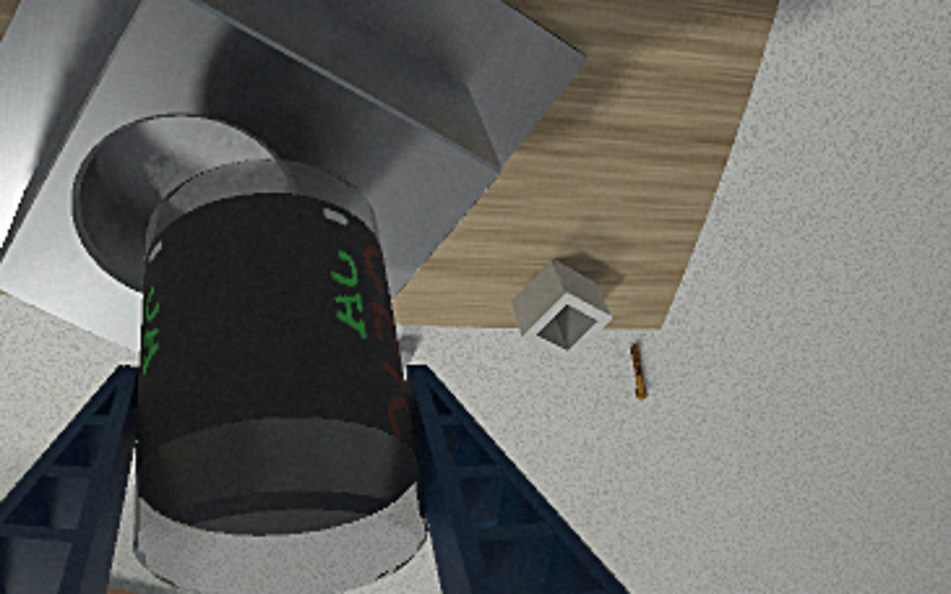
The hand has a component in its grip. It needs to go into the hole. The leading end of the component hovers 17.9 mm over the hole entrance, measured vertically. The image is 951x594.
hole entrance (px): (184, 215)
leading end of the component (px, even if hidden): (262, 234)
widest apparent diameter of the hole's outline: 216 px
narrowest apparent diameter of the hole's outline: 176 px
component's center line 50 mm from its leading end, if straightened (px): (260, 417)
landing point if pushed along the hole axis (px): (262, 186)

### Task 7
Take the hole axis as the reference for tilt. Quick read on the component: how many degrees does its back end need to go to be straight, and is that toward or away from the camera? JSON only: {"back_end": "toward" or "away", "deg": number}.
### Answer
{"back_end": "toward", "deg": 13}

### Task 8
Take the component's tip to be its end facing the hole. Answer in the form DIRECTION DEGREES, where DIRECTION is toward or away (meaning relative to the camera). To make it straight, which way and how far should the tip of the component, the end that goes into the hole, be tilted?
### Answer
away 13

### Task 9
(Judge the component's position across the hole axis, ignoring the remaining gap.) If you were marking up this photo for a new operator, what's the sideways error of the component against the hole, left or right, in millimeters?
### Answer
Right, 17 mm

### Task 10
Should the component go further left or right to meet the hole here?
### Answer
left

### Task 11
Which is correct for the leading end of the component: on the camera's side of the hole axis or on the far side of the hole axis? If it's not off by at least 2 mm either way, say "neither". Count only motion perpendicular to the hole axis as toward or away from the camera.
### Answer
camera's side

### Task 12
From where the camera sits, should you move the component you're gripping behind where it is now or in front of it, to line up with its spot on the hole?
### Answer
Behind

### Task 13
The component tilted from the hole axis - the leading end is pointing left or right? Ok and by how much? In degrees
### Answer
left, 4 deg

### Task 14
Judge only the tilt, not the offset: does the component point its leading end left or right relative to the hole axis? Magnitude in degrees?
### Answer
left, 4 deg
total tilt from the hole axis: 13 deg
